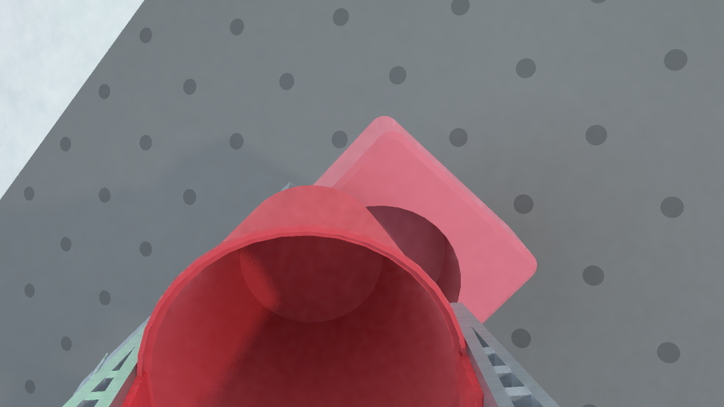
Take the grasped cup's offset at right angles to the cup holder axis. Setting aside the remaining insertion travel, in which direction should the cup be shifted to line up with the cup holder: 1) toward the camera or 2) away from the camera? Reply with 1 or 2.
2
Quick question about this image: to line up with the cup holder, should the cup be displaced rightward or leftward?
It should be displaced rightward.
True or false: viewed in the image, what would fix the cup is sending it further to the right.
True
